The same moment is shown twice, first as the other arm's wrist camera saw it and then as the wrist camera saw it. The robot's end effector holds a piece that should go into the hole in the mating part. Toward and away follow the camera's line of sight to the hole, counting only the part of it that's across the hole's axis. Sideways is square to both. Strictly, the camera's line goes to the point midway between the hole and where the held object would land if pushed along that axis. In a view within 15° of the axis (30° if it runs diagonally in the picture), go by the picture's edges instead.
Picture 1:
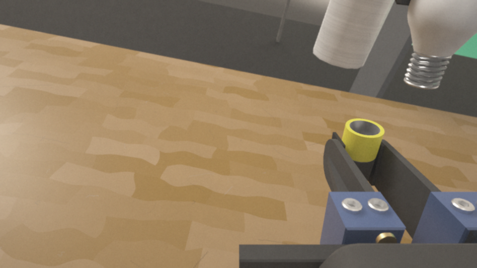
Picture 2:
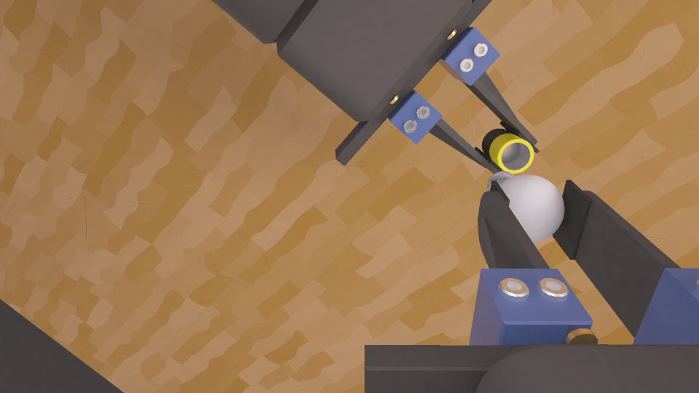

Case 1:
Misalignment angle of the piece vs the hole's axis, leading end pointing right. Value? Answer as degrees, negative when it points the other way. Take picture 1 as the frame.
0

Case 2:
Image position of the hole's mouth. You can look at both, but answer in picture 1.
x=364, y=127

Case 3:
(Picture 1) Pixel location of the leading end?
x=420, y=83

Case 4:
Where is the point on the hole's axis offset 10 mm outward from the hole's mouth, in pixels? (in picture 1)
x=370, y=107

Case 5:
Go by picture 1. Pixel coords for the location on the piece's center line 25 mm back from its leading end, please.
x=447, y=11

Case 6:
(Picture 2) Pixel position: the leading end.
x=501, y=184

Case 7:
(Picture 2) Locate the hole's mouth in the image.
x=515, y=156

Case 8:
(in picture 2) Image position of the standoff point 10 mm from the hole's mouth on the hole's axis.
x=524, y=162

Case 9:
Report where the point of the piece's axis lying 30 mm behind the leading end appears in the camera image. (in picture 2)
x=530, y=212

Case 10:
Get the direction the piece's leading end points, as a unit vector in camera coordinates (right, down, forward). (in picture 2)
[0.03, -0.34, 0.94]

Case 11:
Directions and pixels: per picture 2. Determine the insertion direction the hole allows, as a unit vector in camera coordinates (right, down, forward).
[0.03, -0.34, 0.94]

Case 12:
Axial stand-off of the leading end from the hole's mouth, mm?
23.4 mm

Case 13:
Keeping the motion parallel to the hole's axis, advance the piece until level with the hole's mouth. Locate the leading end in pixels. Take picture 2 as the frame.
x=484, y=168

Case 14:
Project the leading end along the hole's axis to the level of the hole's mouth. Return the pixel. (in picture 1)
x=400, y=135

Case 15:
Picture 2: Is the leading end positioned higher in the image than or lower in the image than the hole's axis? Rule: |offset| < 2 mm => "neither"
Lower

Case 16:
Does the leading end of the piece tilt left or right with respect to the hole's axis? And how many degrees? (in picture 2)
0°
